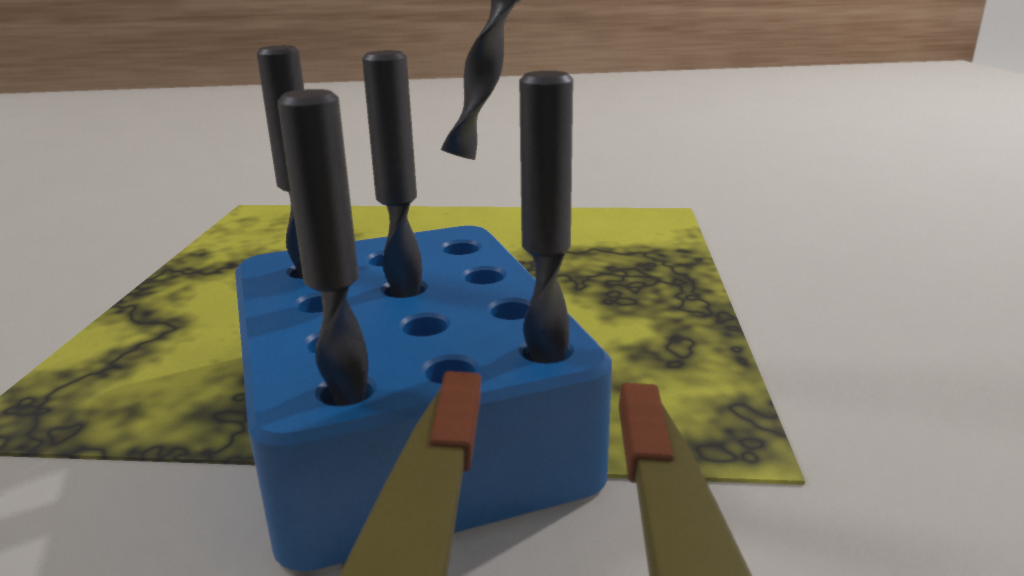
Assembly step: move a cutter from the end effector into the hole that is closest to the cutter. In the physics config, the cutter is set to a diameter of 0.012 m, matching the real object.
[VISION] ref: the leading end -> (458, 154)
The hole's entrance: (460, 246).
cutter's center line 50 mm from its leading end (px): (502, 0)
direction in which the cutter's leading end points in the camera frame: [-0.30, 0.90, 0.32]
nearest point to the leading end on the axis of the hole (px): (456, 157)
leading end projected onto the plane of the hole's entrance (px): (462, 243)
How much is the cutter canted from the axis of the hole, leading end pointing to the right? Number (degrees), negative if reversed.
-19
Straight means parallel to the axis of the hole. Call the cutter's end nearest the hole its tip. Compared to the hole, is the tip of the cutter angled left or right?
Left.
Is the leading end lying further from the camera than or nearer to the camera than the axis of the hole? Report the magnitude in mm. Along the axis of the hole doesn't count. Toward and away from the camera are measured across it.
further, 2.9 mm
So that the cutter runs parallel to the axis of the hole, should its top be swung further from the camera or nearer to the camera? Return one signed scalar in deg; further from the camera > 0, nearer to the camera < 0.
-4
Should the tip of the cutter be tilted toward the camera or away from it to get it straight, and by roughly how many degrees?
Away from the camera, 4°
